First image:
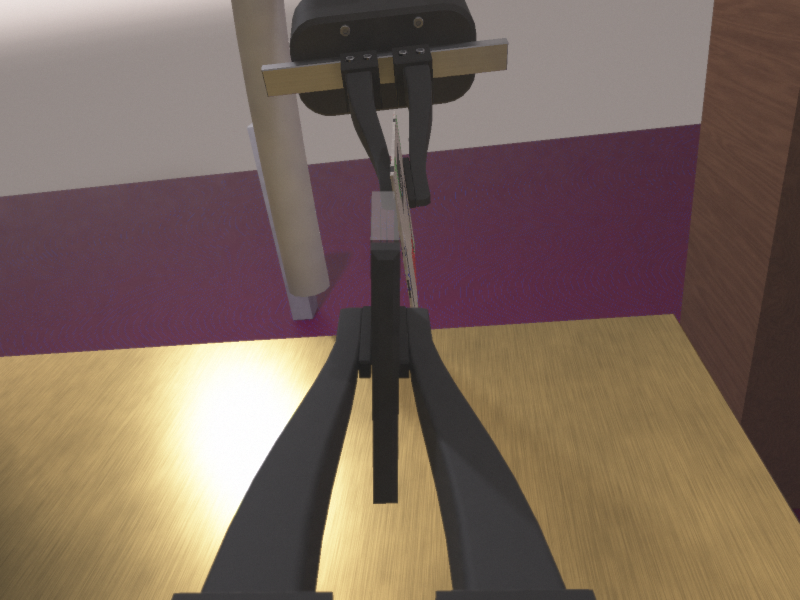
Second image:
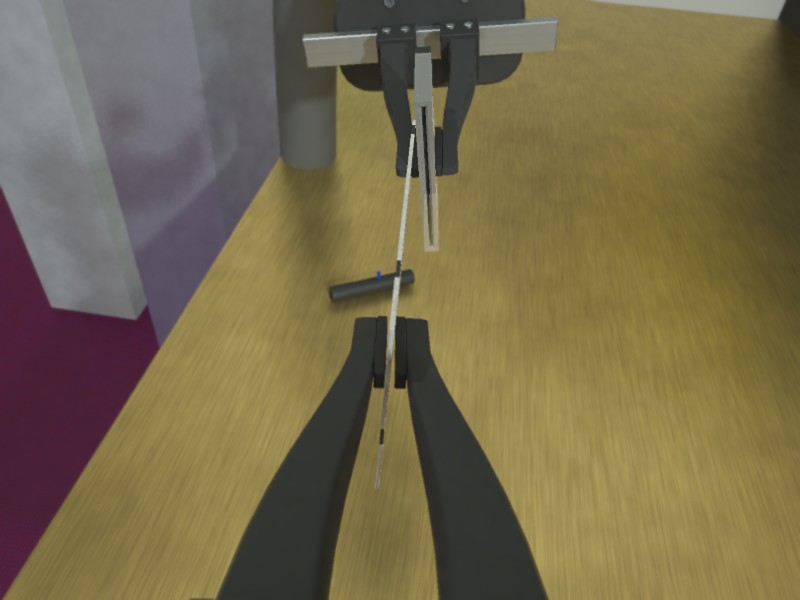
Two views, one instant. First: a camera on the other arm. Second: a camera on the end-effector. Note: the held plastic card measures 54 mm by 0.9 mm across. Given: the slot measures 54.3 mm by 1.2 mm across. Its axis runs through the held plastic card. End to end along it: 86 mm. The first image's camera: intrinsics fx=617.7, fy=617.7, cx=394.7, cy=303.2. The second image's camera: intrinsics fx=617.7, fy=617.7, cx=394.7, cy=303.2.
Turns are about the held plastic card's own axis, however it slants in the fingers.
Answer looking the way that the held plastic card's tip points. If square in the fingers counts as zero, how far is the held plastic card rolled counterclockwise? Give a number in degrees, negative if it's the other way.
-2.6
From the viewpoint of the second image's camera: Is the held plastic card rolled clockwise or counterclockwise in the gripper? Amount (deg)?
clockwise, 2.6 degrees
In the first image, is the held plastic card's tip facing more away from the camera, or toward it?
toward
